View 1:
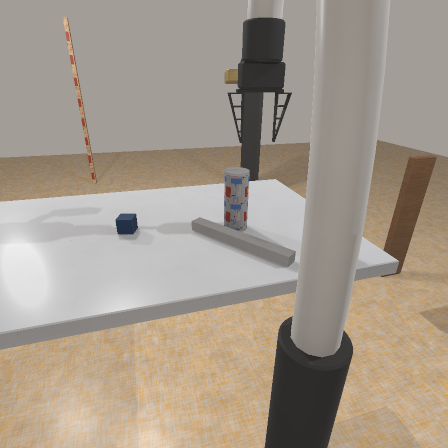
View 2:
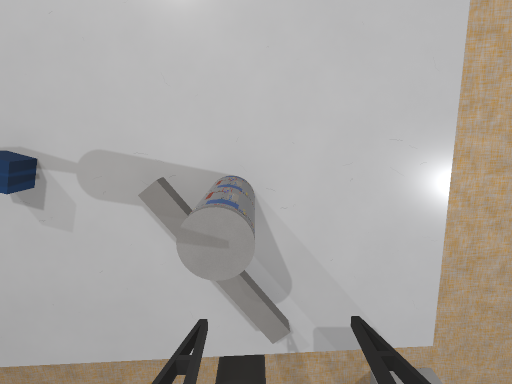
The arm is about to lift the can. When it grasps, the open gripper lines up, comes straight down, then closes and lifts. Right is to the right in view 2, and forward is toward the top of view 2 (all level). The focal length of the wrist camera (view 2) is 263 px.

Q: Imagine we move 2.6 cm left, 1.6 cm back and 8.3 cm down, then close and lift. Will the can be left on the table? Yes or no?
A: Yes

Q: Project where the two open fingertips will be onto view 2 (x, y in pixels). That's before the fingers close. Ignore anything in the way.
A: [194, 266] and [278, 265]
